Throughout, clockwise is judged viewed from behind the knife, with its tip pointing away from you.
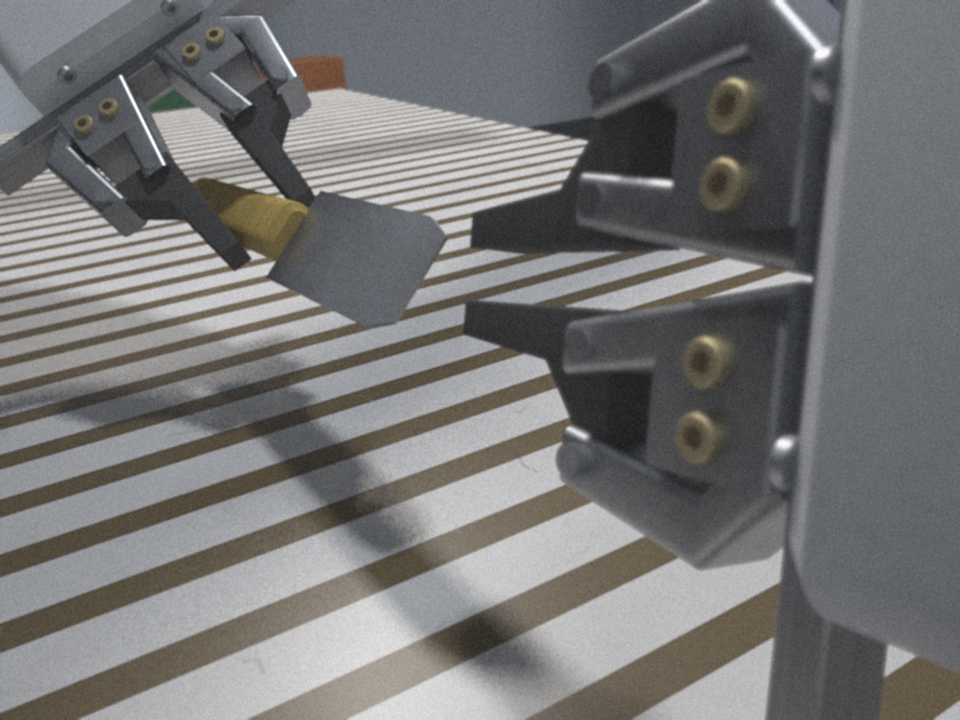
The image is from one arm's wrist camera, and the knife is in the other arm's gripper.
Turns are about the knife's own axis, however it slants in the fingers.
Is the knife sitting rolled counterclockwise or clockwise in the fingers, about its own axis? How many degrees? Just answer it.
clockwise, 18°

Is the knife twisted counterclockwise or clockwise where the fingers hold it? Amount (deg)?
clockwise, 18°
